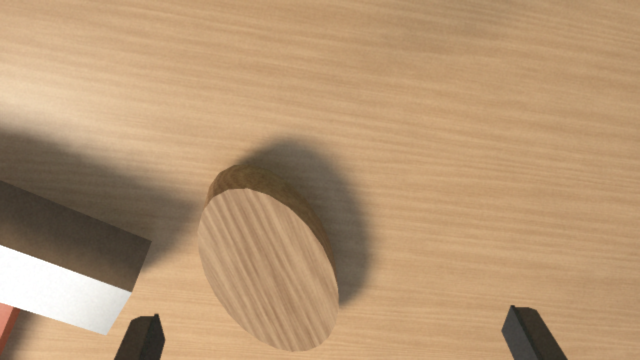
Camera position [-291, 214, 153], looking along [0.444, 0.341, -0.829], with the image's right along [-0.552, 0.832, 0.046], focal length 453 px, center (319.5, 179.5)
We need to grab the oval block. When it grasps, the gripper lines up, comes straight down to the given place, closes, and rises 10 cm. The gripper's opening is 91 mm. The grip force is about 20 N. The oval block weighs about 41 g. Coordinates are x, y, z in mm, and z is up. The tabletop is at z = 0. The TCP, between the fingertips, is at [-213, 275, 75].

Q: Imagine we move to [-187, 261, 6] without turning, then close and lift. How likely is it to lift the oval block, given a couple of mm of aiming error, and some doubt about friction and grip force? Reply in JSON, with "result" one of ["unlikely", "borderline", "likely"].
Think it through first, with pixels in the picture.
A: Open fingertips: [146, 210] and [371, 207]
Their height above the table: 6 mm
Way in: clear.
The fingers overlap it by 11 mm from their tips.
Width at the pads: 44 mm
Once gripped, the pads press on it about 15° from head-on.
Weight: about 41 g
Center of mass: [273, 267], 31 mm horizontally from the middle of where it's gripped
The pads can hold that.
Answer: {"result": "likely"}

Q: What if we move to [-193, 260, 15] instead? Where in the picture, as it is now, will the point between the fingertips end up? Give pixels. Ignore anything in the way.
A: [264, 212]
